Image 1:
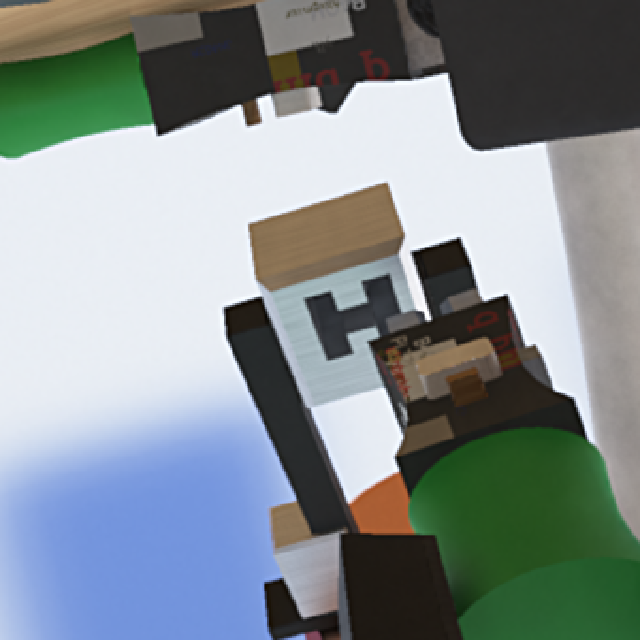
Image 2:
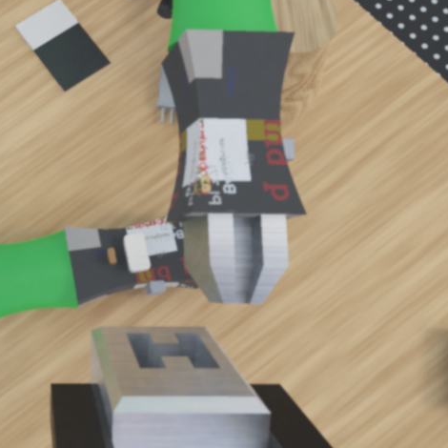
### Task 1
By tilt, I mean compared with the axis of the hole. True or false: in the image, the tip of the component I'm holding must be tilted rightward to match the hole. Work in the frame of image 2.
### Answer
False
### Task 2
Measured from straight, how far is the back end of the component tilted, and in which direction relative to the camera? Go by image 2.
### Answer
20°, away from the camera
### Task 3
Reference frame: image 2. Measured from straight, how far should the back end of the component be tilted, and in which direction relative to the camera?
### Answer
20°, toward the camera
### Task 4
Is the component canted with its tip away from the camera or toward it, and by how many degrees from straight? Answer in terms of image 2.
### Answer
Tip toward the camera, 20°
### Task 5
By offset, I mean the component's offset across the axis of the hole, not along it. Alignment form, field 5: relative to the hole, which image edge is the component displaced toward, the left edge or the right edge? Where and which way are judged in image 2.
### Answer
Right edge
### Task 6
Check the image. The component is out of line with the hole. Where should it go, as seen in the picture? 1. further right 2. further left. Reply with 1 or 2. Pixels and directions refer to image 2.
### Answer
2
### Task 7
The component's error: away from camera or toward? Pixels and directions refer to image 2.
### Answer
Away from the camera.
